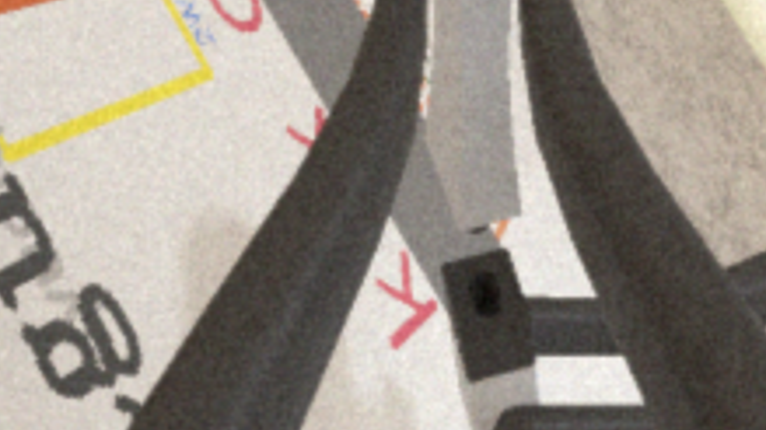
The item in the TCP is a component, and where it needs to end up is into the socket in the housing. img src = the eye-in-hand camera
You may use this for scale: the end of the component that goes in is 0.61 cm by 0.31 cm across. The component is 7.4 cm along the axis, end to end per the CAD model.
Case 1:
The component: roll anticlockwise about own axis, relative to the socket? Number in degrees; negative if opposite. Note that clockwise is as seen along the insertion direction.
3
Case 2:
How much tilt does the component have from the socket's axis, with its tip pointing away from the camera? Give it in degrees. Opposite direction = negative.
-1
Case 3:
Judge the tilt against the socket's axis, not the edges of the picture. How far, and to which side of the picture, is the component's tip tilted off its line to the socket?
4° to the left
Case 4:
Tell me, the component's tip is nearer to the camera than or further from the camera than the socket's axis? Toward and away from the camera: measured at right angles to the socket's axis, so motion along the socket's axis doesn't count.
further
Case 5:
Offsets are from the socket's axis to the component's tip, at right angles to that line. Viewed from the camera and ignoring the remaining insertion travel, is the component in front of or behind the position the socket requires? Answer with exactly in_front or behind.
behind
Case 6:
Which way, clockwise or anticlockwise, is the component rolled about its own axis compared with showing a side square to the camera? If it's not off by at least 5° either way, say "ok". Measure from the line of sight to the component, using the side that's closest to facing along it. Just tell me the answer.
anticlockwise
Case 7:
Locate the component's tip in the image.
(472, 214)
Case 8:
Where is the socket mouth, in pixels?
(485, 293)
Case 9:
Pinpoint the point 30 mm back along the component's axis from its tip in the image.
(470, 14)
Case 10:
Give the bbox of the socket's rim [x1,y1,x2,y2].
[468, 271, 504, 317]
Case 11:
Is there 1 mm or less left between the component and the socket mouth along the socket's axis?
no
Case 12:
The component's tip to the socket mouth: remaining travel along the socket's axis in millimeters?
8.9 mm
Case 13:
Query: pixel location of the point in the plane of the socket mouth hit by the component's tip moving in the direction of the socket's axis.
(478, 264)
